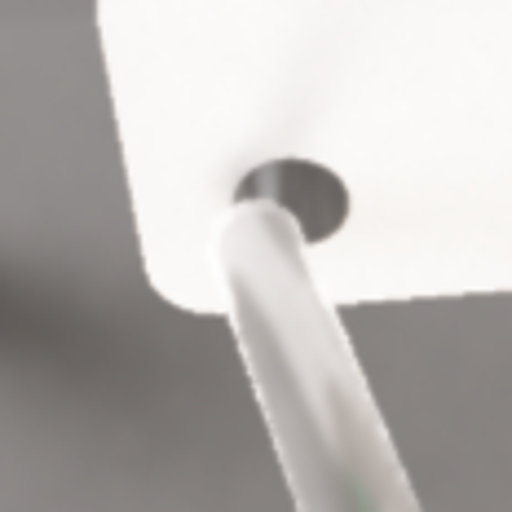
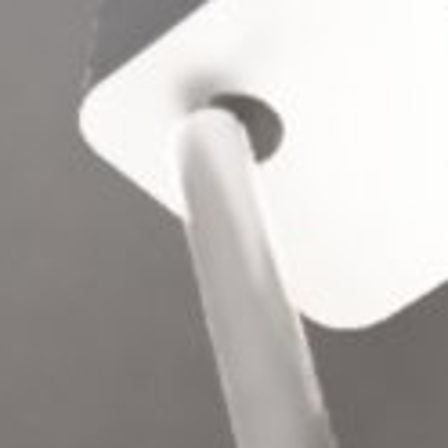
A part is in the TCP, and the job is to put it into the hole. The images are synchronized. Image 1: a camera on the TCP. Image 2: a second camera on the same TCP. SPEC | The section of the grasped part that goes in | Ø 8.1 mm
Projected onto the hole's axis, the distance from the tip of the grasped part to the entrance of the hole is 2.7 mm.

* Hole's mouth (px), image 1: (291, 203)
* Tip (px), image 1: (250, 235)
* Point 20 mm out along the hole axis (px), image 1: (286, 377)
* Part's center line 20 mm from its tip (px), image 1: (311, 389)
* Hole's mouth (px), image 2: (234, 132)
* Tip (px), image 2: (203, 133)
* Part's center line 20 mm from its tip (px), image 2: (248, 302)
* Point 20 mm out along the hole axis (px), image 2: (230, 277)
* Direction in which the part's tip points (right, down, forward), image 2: [-0.26, -0.64, 0.72]
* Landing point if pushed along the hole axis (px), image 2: (204, 115)
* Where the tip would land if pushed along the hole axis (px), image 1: (251, 213)
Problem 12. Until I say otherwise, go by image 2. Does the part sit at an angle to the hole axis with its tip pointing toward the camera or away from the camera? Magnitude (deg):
Toward, 10 degrees
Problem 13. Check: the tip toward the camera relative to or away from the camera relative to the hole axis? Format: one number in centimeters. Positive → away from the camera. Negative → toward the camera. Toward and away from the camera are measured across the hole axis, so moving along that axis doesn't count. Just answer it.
-0.2
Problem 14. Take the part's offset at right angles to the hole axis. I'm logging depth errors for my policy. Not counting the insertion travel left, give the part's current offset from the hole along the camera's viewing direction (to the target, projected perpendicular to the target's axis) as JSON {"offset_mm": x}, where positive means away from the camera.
{"offset_mm": -2}
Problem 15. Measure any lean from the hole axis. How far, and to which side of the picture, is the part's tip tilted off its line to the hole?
14° to the left
